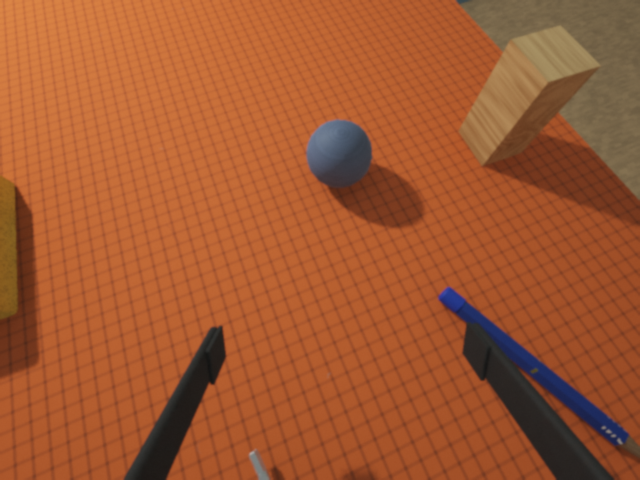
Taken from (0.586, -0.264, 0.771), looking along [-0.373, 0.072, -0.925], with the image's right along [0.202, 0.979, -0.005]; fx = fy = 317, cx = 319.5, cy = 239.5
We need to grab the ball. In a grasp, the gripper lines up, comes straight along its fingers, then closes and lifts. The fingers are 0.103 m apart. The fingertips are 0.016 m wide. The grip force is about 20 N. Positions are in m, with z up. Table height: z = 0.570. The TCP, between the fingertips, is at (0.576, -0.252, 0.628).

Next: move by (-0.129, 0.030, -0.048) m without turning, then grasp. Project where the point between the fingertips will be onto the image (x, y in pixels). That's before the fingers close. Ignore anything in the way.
(339, 155)

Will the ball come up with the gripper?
Yes

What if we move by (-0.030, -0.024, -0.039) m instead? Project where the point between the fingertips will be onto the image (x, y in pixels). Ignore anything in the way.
(288, 301)

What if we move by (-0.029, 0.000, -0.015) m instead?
(329, 284)

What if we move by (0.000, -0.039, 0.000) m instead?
(255, 358)

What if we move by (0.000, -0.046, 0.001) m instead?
(237, 362)
